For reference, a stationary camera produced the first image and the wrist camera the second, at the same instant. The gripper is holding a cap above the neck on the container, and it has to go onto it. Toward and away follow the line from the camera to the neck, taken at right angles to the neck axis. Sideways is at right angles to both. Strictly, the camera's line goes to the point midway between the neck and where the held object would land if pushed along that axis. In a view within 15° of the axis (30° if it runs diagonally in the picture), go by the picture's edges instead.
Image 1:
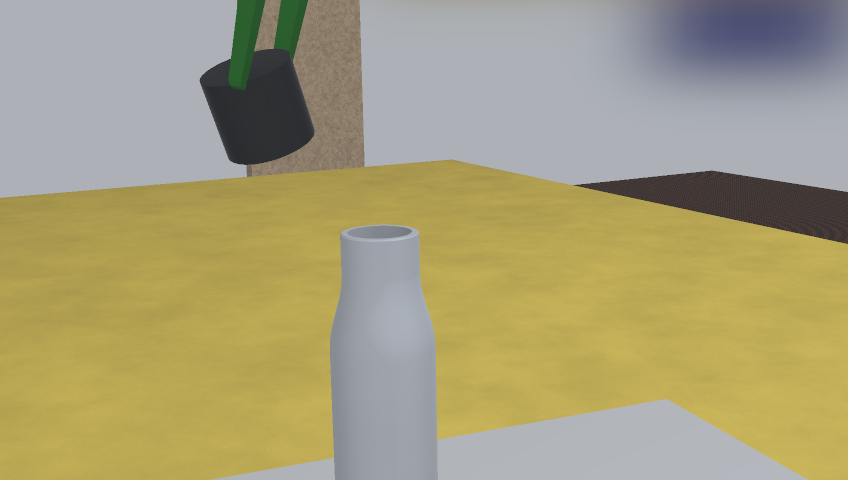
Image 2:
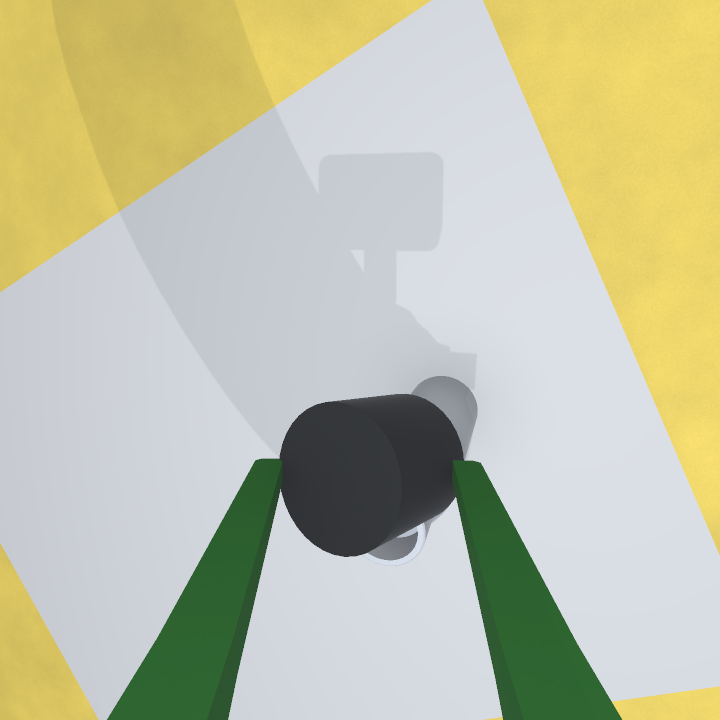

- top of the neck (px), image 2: (384, 529)
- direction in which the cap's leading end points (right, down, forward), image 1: [0.23, 0.85, 0.48]
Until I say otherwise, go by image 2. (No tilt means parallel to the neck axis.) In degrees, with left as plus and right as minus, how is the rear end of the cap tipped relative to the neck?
+21°
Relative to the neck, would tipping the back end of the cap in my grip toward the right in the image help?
Yes
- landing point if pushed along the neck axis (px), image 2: (426, 418)
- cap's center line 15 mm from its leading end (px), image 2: (371, 467)
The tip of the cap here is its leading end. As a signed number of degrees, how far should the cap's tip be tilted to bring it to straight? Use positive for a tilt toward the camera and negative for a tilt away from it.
+3°
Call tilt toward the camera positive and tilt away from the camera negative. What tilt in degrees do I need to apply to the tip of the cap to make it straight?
+3°
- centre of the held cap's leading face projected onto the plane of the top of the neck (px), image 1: (275, 224)
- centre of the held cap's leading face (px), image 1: (271, 143)
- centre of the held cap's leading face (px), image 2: (405, 457)
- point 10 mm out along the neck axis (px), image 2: (375, 547)
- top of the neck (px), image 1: (379, 231)
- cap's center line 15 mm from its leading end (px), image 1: (257, 103)
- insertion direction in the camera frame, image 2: [0.29, -0.23, 0.93]
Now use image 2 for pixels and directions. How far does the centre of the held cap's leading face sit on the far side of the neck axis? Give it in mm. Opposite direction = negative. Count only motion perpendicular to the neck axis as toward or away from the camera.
-39.8
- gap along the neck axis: 28.1 mm
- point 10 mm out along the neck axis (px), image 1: (378, 202)
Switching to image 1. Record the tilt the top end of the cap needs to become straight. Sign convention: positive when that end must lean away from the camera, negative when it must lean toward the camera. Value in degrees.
16°
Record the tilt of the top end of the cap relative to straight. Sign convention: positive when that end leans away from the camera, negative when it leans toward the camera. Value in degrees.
-16°
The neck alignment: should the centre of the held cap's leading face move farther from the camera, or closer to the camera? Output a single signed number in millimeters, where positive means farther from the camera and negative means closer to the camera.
-19.5
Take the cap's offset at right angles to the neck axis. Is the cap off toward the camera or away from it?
away
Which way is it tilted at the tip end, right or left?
right
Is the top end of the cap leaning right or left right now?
Left
